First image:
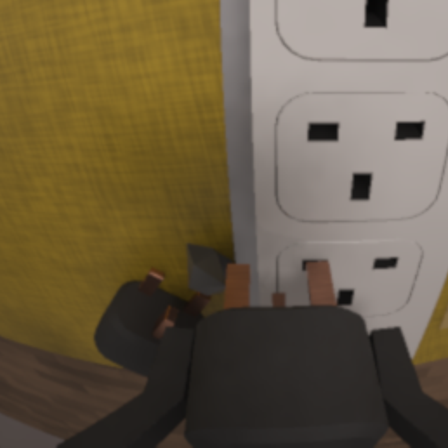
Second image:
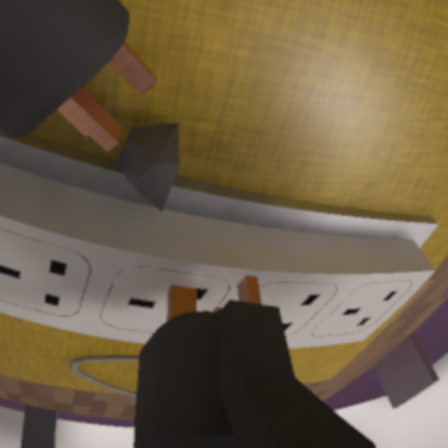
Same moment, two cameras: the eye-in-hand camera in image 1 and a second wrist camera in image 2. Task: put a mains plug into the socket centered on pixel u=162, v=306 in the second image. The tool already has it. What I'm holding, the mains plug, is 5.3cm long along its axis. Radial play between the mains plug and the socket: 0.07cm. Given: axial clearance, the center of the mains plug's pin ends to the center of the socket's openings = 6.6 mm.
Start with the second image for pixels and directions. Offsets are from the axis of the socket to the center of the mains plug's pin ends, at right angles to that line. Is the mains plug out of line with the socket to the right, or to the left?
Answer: right
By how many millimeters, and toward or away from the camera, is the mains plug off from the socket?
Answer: 17.6 mm toward the camera.
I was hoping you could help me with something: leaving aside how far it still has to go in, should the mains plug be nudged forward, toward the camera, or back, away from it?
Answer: back
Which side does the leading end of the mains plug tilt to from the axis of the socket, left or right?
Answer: right
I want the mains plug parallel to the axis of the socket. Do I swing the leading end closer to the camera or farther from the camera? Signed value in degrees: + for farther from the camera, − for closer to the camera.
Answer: +3
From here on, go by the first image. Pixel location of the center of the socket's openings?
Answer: (347, 283)
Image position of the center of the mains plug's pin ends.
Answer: (278, 285)
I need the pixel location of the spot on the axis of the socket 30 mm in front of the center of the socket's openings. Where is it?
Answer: (356, 360)
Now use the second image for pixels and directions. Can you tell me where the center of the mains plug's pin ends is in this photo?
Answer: (204, 292)
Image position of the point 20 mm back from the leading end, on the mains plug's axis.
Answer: (206, 348)
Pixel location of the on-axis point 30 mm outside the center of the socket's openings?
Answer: (167, 380)
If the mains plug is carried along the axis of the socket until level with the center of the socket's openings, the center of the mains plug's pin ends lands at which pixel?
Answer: (202, 276)
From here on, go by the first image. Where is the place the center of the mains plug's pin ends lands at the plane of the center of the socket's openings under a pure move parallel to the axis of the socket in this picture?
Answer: (279, 269)
